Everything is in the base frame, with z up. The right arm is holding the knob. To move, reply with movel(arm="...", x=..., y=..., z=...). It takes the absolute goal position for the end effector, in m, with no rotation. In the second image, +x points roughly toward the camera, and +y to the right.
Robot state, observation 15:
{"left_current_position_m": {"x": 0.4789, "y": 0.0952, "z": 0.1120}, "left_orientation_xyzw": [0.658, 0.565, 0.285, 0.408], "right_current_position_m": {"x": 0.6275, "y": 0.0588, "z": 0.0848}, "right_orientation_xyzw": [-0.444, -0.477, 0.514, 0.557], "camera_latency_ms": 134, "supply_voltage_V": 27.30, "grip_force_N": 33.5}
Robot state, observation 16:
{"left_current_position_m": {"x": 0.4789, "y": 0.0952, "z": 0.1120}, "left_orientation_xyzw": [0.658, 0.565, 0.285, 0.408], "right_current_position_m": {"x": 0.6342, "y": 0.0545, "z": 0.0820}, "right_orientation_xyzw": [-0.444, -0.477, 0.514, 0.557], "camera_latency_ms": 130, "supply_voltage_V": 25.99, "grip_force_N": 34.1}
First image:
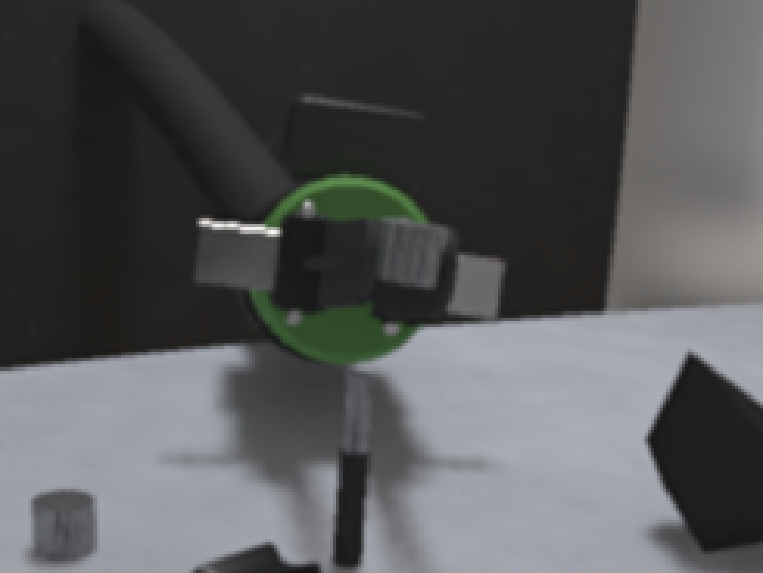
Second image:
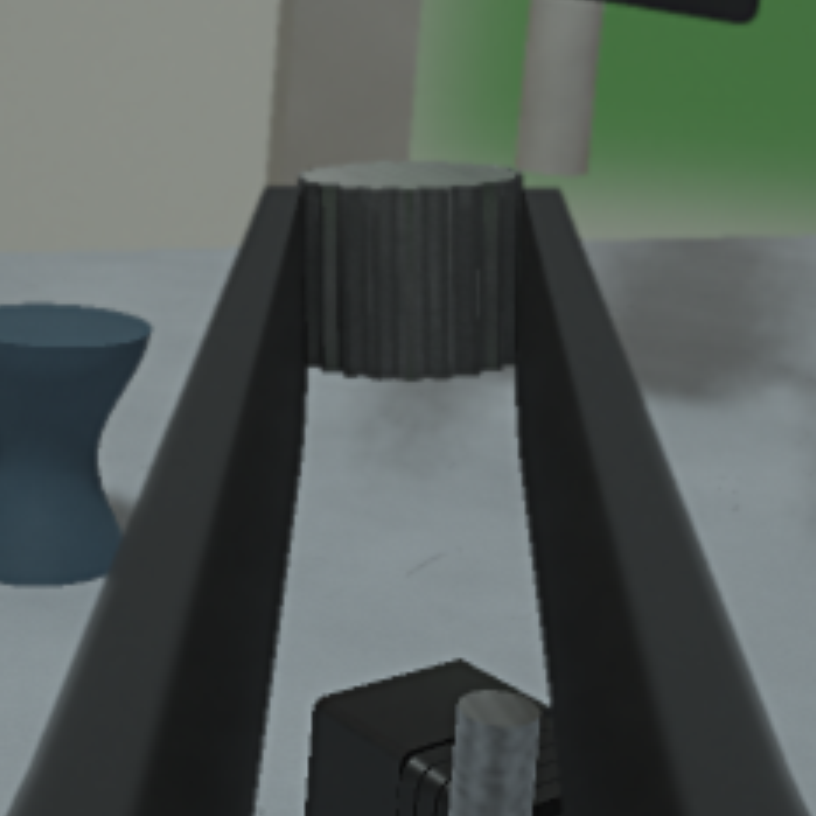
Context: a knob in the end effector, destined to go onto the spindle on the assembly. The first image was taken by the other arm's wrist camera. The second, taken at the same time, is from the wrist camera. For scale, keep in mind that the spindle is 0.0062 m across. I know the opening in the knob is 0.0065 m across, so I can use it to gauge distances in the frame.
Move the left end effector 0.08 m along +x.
movel(arm="left", x=0.5589, y=0.0952, z=0.1120)

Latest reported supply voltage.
25.99 V
